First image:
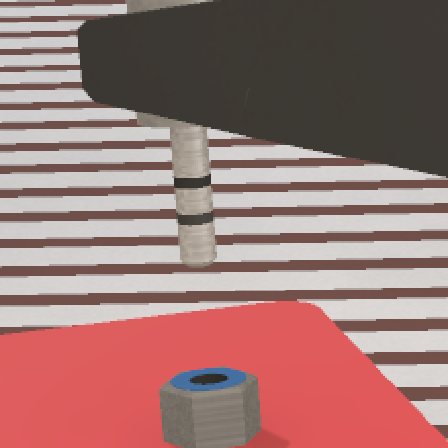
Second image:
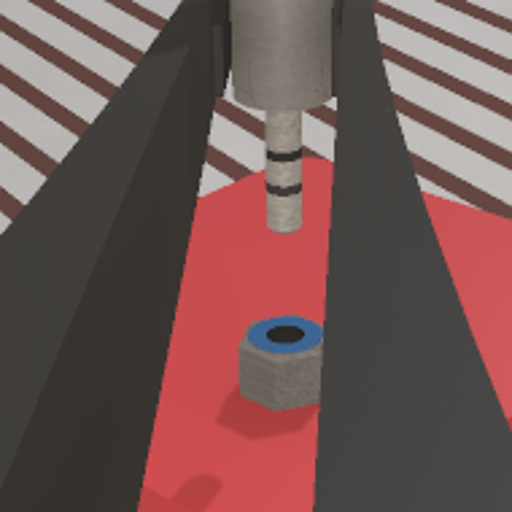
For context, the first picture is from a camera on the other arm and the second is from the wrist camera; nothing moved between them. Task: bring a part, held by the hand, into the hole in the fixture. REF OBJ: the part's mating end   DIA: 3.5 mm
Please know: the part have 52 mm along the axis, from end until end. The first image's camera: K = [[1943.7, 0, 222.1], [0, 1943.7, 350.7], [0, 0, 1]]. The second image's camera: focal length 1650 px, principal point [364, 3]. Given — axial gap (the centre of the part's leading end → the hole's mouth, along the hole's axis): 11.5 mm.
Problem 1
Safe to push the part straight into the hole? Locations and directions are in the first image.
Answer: Yes. It's lined up and straight, so push it straight in.
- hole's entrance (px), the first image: [208, 379]
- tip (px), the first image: [199, 264]
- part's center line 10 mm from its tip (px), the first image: [191, 161]
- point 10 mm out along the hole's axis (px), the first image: [200, 279]
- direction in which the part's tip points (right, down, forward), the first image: [0.07, 0.96, 0.28]
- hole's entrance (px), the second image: [285, 334]
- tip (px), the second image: [284, 228]
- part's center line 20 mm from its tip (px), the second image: [282, 33]
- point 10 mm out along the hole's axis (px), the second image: [284, 243]
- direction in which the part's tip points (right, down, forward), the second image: [0.00, 0.95, 0.30]
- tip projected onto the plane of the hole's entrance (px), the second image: [286, 334]
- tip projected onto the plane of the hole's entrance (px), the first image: [208, 379]
